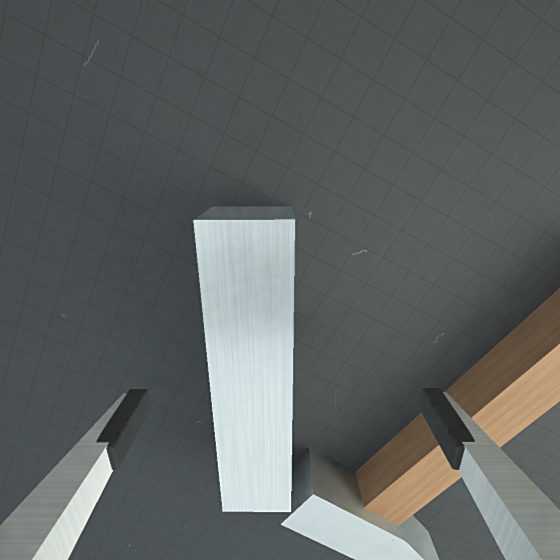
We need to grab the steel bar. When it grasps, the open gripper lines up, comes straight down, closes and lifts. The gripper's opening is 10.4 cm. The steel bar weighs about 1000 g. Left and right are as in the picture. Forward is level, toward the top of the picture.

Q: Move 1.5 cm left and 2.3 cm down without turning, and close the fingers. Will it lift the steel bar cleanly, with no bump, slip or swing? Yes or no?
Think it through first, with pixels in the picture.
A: Open fingertips: (136, 363) and (364, 362)
Their height above the table: 0.8 cm
Way in: clear.
The fingers overlap it by 2.1 cm from their tips.
Width at the pads: 3.1 cm
Once gripped, the pads press on it head-on.
Weight: about 1000 g
Center of mass: (254, 370), 0.1 cm horizontally from the middle of where it's gripped
The pads can hold that.
Answer: Yes
